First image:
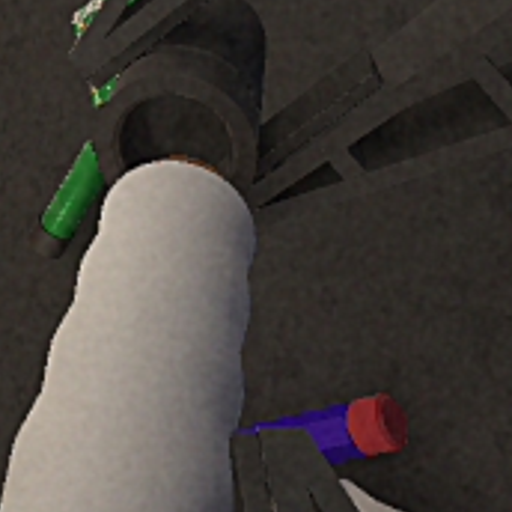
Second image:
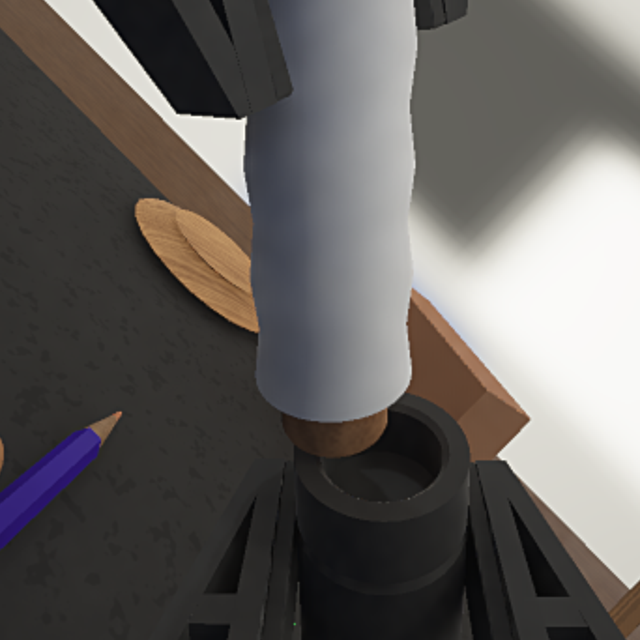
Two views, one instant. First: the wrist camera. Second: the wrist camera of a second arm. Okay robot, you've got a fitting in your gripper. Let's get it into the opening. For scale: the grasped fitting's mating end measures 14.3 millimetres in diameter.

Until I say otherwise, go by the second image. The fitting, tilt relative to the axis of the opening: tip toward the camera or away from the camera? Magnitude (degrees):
0°
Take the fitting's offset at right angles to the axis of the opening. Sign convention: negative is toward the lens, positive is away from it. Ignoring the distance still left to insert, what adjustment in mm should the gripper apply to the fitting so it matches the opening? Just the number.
-3.5
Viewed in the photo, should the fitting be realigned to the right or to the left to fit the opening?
Right
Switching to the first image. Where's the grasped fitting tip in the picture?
(183, 200)
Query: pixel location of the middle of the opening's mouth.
(173, 150)
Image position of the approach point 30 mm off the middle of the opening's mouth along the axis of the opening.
(140, 275)
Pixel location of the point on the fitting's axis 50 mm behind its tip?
(120, 484)
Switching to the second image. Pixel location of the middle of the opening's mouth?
(381, 446)
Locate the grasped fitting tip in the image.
(335, 419)
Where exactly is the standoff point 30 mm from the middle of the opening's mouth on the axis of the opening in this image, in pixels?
(382, 233)
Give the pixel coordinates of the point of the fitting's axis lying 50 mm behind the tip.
(327, 48)
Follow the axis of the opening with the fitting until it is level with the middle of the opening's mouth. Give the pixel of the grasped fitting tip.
(335, 427)
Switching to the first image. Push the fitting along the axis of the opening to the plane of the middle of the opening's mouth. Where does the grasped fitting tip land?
(184, 195)
